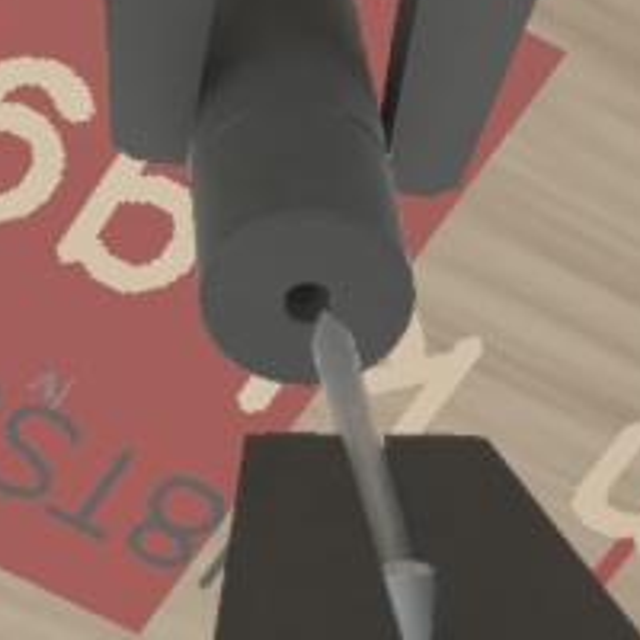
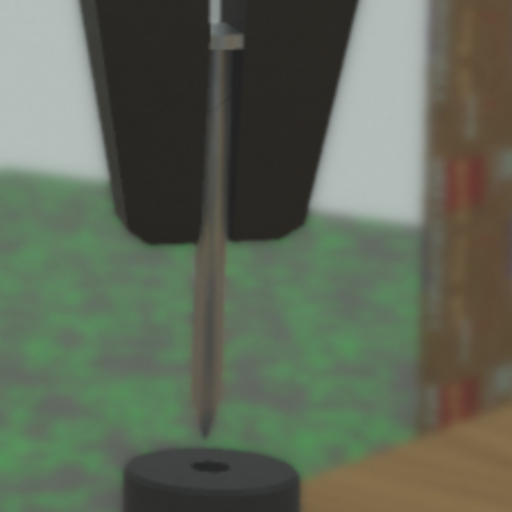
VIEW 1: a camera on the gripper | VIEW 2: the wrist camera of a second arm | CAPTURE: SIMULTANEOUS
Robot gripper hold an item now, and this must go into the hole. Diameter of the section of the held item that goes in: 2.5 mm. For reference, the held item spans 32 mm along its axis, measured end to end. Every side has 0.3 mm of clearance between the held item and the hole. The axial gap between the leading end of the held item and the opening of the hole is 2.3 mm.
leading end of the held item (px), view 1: (324, 312)
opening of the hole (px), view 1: (307, 303)
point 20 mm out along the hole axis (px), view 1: (339, 525)
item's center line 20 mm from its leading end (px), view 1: (371, 489)
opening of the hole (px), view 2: (210, 466)
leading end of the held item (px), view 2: (204, 441)
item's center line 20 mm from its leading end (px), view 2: (212, 188)
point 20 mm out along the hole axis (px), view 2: (212, 208)
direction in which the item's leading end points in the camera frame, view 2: [0.01, 0.98, 0.22]
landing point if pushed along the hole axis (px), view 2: (204, 470)
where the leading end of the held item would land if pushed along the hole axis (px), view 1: (320, 289)
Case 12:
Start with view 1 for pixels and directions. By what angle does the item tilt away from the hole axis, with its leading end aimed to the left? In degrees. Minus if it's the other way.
3.1
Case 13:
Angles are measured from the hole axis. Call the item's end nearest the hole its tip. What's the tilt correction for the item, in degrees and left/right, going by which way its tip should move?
3.1° right
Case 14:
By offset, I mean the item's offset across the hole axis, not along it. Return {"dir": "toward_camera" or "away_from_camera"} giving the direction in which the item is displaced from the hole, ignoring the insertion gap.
{"dir": "toward_camera"}
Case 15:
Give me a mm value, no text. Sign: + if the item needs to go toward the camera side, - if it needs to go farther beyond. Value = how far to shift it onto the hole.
-0.9
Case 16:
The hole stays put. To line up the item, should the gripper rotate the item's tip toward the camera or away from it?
Rotate the tip 9.1° toward the camera.
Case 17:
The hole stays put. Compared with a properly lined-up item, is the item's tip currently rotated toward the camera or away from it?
The tip is rotated 9.1° away from the camera.
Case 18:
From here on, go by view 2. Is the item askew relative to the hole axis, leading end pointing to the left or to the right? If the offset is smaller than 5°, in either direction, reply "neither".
neither
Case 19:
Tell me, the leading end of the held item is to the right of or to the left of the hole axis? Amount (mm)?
left, 0.5 mm
